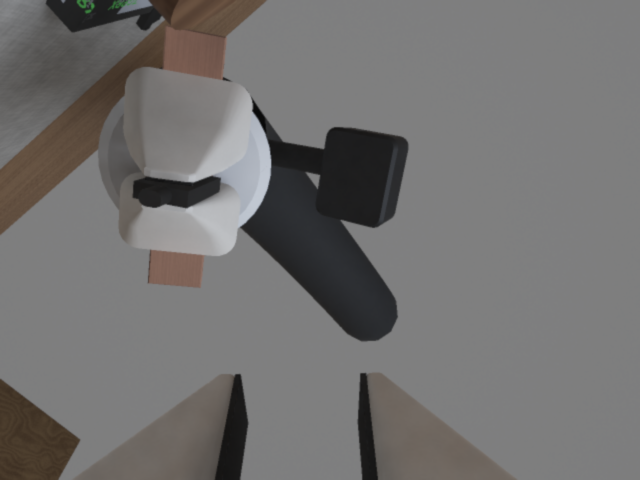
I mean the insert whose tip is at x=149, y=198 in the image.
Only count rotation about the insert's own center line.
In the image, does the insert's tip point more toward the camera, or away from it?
toward
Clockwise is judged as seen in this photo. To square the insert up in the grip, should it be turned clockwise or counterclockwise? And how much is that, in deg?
0°
